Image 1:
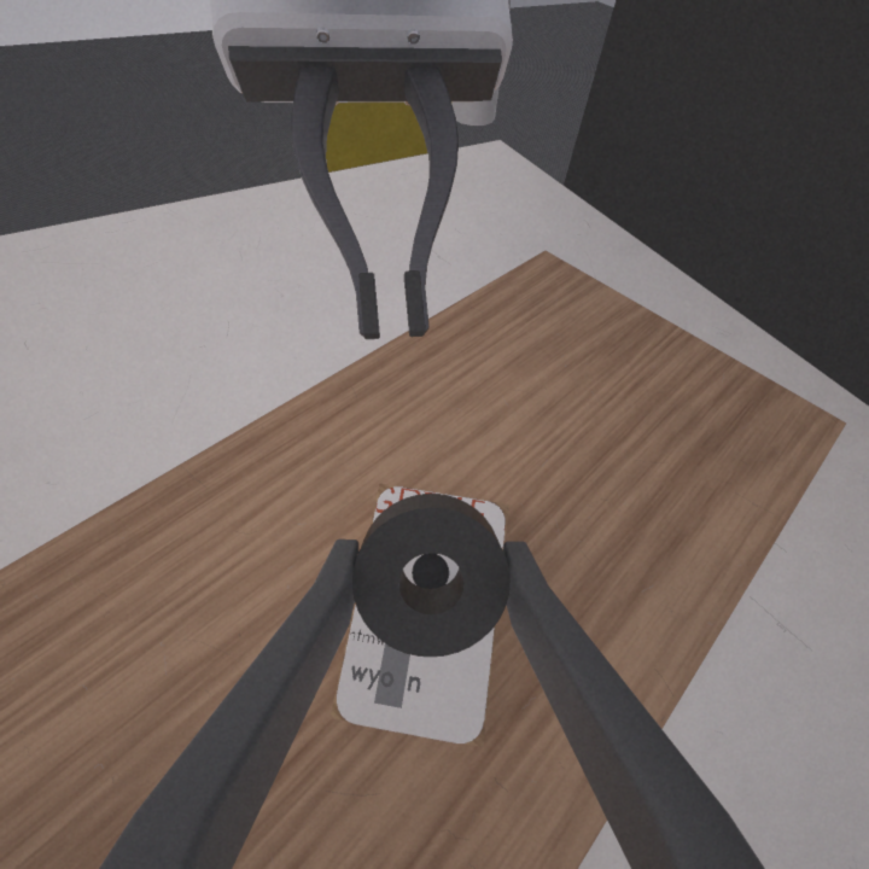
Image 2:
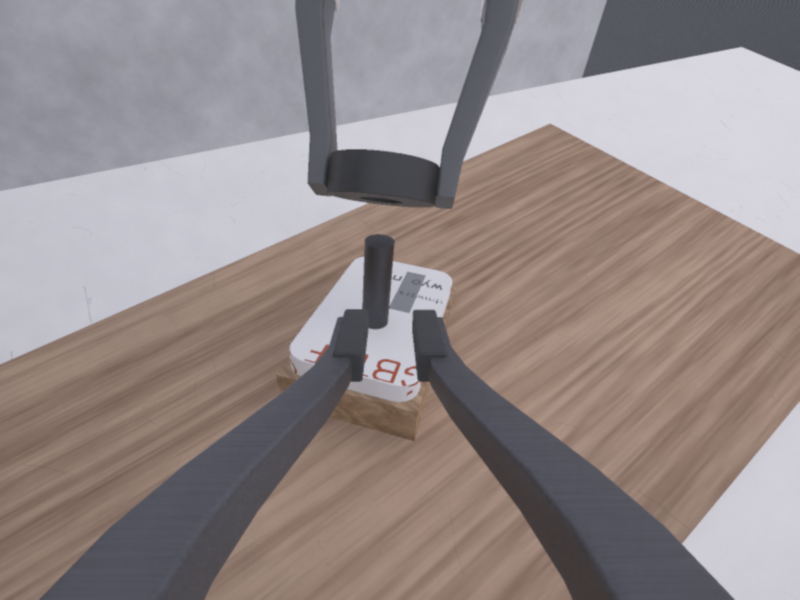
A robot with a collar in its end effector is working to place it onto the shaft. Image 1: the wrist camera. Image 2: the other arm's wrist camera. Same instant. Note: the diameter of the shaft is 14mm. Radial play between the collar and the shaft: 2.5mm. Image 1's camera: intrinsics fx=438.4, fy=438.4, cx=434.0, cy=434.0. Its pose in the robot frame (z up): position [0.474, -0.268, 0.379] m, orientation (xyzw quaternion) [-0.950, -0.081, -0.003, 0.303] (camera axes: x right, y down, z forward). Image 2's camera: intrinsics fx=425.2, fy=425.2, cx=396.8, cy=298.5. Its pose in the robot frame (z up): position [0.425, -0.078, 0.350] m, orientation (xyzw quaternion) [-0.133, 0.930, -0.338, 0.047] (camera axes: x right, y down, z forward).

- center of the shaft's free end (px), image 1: (430, 572)
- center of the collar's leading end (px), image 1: (430, 561)
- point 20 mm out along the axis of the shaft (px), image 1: (430, 569)
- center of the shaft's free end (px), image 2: (379, 241)
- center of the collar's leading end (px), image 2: (381, 200)
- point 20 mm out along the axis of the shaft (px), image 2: (382, 199)
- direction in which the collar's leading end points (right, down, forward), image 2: [-0.11, 0.99, 0.13]
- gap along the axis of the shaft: 20.7 mm
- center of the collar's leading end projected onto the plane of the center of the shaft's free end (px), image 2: (378, 243)
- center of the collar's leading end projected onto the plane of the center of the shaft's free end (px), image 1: (430, 565)

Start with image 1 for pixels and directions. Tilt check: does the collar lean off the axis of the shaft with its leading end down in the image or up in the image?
up

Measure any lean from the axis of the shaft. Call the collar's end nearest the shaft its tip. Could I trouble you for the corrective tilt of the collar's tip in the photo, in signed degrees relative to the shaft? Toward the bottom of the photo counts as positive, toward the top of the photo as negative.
+27°

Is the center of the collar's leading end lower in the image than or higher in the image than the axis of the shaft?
higher

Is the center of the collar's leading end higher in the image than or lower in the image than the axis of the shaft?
higher

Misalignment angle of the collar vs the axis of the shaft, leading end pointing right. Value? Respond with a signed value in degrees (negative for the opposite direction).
-1

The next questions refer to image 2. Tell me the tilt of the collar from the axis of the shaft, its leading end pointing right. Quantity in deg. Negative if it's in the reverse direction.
-2

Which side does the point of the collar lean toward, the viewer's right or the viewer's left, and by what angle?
The viewer's left, 2°
